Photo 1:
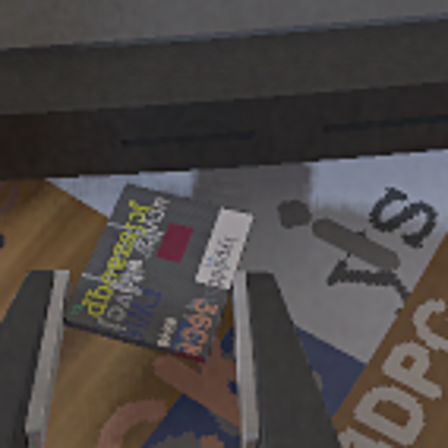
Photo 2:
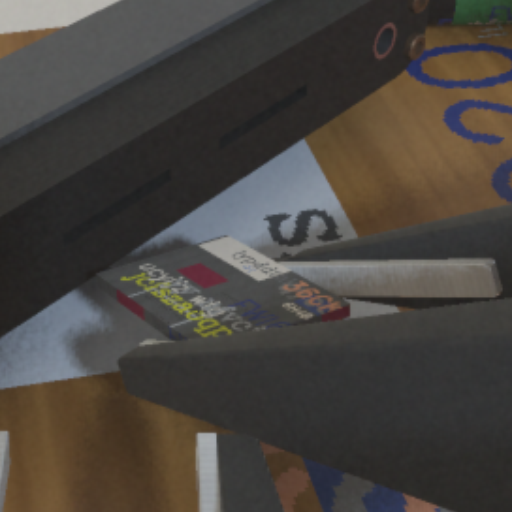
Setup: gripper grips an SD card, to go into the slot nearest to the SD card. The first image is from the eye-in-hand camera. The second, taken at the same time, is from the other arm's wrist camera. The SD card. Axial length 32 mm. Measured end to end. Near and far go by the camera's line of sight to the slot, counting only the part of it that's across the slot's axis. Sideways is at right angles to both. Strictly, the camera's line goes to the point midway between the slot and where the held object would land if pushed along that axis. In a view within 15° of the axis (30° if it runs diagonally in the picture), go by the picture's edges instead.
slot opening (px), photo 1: [188, 139]
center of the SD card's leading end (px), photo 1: [189, 201]
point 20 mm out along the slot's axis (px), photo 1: [188, 236]
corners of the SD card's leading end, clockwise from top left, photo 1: [126, 182], [254, 212], [253, 219], [126, 189]
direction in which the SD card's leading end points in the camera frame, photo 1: [0.30, -0.54, 0.79]
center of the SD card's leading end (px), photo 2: [162, 259]
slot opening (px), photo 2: [119, 206]
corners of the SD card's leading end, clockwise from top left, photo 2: [95, 273], [226, 234], [226, 246], [96, 285]
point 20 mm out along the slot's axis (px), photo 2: [212, 258]
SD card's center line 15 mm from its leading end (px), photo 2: [214, 291]
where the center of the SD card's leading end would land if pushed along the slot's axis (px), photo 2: [118, 234]
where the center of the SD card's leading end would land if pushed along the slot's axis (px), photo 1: [189, 155]
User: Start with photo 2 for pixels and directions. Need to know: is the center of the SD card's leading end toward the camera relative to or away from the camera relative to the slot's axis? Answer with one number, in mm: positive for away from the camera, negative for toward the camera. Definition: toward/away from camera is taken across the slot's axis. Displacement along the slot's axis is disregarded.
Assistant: +3.6
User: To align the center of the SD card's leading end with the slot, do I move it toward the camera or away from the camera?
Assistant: toward
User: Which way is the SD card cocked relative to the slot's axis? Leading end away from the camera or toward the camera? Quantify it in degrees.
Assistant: away, 20.1°
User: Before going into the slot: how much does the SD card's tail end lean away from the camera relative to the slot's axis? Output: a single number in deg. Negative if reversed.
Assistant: -20.1
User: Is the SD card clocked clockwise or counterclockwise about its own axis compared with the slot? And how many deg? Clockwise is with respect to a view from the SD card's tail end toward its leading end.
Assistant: clockwise, 7.0°
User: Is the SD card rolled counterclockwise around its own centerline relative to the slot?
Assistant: no
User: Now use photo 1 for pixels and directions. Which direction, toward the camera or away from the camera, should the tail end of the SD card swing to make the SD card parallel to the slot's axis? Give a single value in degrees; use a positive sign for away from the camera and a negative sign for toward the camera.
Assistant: +12.3
